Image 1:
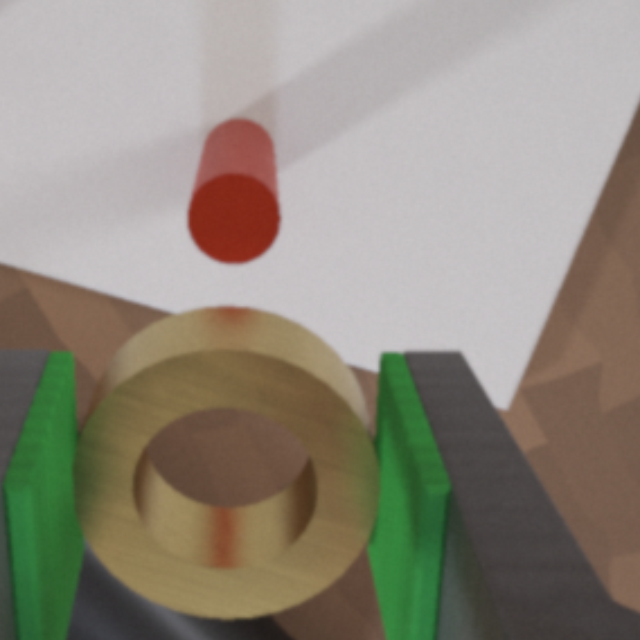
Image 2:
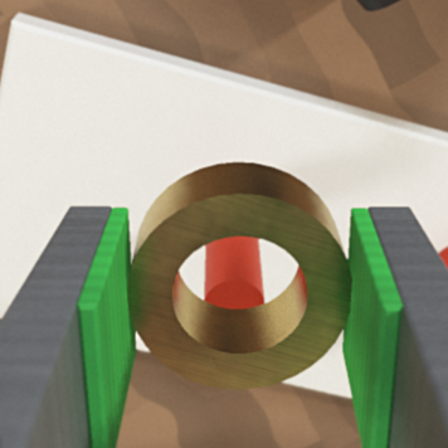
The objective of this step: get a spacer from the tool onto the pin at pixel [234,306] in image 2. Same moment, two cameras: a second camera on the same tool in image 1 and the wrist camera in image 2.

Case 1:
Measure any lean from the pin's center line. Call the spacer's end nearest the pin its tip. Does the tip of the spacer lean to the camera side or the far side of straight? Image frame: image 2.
It leans to the far side, by 2°.
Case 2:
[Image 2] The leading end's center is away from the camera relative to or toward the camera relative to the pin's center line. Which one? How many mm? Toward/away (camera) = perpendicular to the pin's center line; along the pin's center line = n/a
20 mm toward
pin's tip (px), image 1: (233, 219)
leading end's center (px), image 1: (227, 435)
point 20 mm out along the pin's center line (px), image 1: (229, 270)
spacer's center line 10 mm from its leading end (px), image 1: (225, 483)
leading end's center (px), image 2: (238, 256)
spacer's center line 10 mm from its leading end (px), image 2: (239, 291)
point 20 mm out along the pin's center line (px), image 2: (236, 382)
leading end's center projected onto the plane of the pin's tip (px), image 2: (235, 206)
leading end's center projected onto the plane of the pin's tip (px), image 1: (230, 378)
